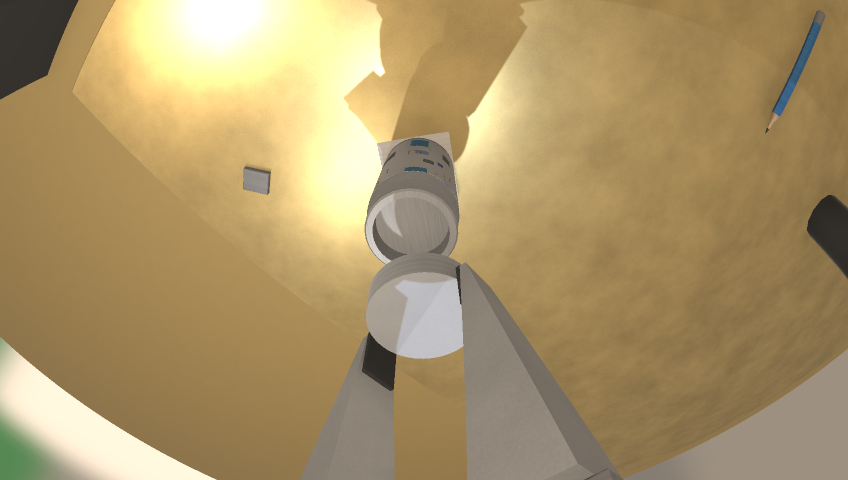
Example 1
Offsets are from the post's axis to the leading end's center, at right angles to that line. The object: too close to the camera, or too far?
Too far
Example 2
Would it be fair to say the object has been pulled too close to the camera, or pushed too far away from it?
pushed
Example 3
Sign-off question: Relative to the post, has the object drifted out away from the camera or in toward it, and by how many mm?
Out away from the camera, 22 mm
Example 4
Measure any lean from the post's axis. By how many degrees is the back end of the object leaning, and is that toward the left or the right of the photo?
3.5°, toward the right.
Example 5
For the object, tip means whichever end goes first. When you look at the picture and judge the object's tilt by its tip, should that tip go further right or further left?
The tip should go further right.
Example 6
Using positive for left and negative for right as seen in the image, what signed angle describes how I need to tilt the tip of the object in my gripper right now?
-3.5°
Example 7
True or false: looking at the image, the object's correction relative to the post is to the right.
False
